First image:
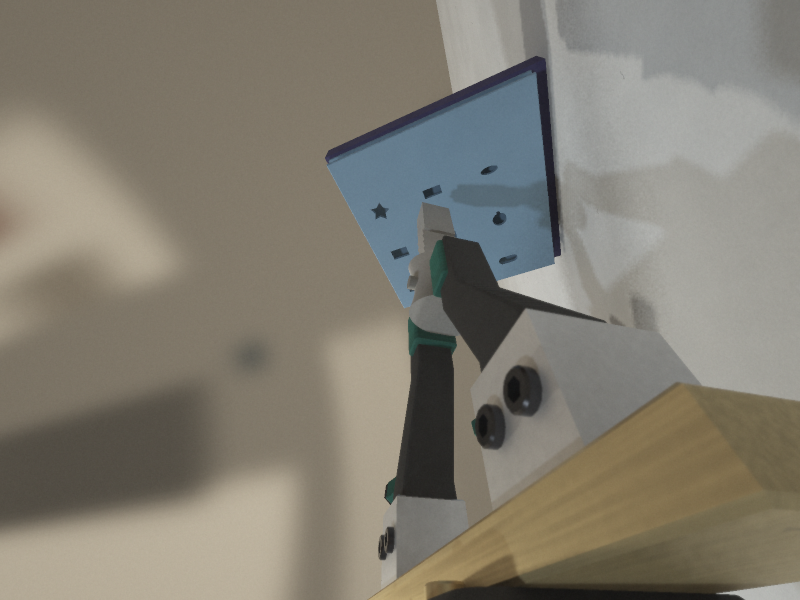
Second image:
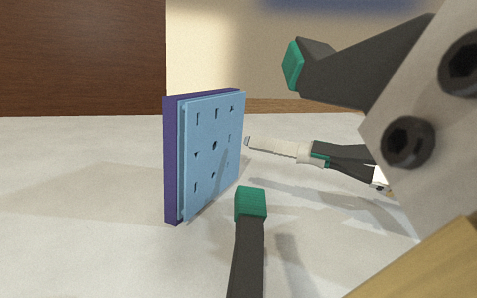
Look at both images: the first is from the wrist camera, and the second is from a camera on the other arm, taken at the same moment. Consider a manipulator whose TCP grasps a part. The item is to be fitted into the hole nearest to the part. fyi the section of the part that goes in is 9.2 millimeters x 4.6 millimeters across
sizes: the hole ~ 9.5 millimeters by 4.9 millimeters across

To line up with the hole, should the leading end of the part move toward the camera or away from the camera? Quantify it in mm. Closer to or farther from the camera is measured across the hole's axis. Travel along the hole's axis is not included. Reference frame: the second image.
Away, 1.1 mm
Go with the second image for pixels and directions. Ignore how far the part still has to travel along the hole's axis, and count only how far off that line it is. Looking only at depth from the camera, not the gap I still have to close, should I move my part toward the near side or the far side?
Toward the far side.
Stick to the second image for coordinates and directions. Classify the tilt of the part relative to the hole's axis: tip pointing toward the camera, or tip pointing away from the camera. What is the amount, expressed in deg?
Toward, 2.3°
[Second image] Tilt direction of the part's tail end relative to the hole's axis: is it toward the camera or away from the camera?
Away
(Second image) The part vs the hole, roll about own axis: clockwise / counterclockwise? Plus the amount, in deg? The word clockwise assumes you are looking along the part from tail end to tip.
Clockwise, 35.3°
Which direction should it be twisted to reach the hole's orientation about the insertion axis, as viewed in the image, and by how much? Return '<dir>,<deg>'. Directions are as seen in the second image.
counterclockwise,35.3
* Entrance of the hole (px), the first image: (432, 192)
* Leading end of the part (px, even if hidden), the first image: (431, 208)
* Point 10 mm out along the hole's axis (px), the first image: (433, 200)
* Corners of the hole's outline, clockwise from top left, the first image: (422, 191), (439, 184), (442, 192), (425, 199)
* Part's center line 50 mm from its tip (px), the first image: (440, 264)
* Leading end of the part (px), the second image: (244, 140)
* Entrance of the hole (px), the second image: (229, 138)
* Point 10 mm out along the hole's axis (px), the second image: (238, 140)
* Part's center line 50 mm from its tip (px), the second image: (294, 150)
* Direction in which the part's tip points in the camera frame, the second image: [-0.92, -0.20, 0.34]
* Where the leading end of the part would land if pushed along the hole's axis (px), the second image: (229, 137)
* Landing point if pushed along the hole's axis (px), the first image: (429, 194)
